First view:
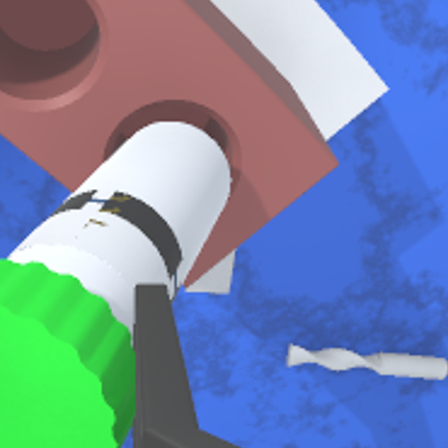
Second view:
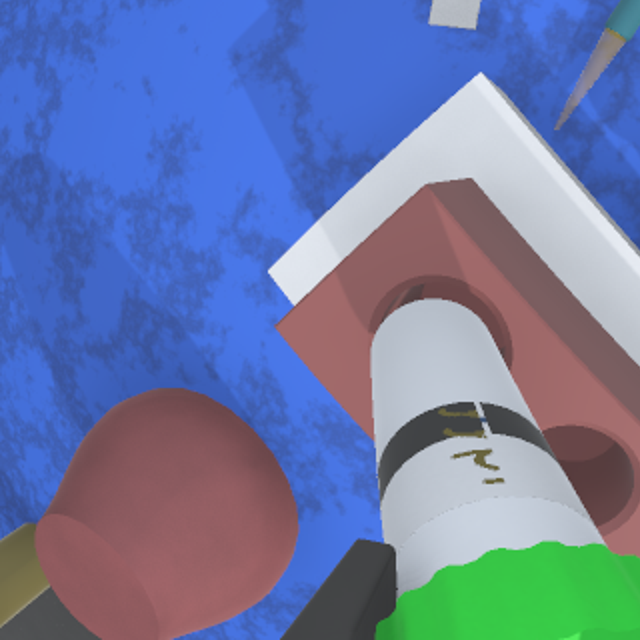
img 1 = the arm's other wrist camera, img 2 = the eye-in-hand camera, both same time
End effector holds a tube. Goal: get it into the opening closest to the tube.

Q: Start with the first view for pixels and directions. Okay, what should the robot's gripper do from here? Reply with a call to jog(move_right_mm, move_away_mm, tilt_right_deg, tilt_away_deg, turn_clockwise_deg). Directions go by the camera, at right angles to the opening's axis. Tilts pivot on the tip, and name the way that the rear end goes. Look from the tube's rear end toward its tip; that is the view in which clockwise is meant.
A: jog(0.0, 0.0, 18, 10, 0)
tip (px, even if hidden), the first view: (174, 175)
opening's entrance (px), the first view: (172, 165)
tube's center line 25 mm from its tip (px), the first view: (144, 216)
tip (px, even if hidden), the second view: (432, 356)
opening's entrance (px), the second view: (438, 348)
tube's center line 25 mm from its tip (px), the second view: (447, 412)
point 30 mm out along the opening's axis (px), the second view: (402, 395)
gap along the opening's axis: 6 mm
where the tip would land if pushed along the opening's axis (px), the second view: (438, 348)
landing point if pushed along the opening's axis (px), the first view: (172, 165)

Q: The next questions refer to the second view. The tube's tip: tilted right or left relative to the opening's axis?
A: left

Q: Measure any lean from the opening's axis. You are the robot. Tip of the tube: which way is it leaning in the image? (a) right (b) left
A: b
